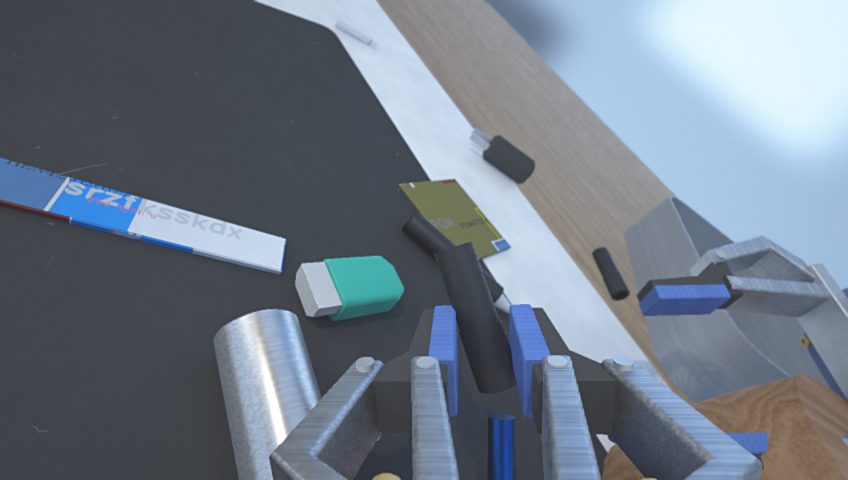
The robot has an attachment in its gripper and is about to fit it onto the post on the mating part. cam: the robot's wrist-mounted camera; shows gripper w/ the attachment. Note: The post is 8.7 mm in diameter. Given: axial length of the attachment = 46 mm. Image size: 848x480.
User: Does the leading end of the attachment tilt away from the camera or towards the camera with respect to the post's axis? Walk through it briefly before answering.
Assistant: If it were straight, the attachment would be seen about 81° from end-on
It's seen about 73° from end-on
Its rear end leans 81 - 73 = 8° towards the camera, so its leading end points away from the camera
So: away
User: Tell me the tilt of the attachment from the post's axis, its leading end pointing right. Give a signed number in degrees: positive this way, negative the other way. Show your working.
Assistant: Leading end at [499, 384]
30 mm back along its center line: [469, 295]
If it were straight, that would be at [499, 290]
The difference has a component of 29.9 px left
At about 3.06 px/mm, that's 29.9 / 3.06 = 9.8 mm
Its rear end leans asin(9.8 / 30) = 19° that way, so its leading end points right
So: 19
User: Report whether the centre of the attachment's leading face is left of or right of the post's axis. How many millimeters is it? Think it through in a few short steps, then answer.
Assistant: Leading end at [499, 384], post at [501, 416]
Gap along the axis ≈ 10.8 mm
Pushed straight on, it lands at [499, 419]
Its miss has a component of 1.7 px left
Scale that way ≈ 3.16 px/mm
Offset = 1.7 / 3.16 = 0.5 mm
So: 0.5 mm left
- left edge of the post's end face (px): [487, 415]
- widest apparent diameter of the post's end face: 27 px
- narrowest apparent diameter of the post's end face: 7 px
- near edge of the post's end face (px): [501, 420]
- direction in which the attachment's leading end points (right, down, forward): [0.32, 0.95, -0.07]
